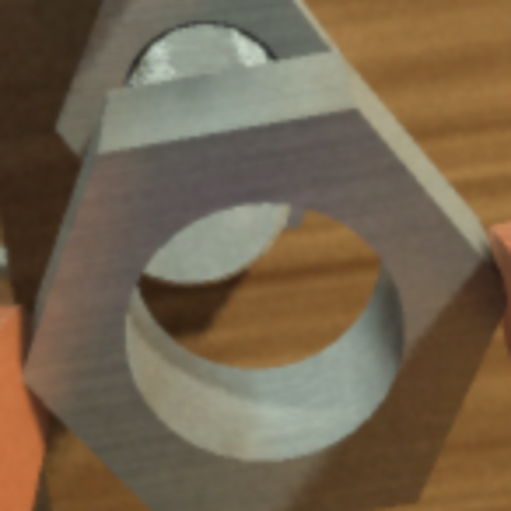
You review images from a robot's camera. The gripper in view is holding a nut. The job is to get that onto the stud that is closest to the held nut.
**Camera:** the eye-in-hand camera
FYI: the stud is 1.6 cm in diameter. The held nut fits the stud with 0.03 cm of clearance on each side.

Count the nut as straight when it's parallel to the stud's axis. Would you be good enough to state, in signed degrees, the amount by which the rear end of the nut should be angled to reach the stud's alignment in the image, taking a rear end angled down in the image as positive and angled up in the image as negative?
-7°

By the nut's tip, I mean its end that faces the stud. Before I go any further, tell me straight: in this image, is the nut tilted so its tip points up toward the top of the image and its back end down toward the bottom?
Yes

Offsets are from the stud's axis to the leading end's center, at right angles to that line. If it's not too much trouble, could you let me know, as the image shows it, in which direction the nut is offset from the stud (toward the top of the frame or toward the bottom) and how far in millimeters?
Toward the bottom of the frame, 1.4 mm

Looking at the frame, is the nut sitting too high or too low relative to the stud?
Too low

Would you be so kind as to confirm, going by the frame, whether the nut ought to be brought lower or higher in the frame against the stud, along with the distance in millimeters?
Higher, 1.4 mm

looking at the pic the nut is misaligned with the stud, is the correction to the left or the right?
to the left

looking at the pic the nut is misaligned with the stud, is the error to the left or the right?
to the right

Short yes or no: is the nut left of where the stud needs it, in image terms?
No

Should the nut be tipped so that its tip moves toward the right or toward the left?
Its tip should move toward the right.

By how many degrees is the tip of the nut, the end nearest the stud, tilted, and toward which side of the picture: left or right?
3° to the left

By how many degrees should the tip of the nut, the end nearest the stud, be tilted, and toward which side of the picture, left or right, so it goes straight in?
3° to the right
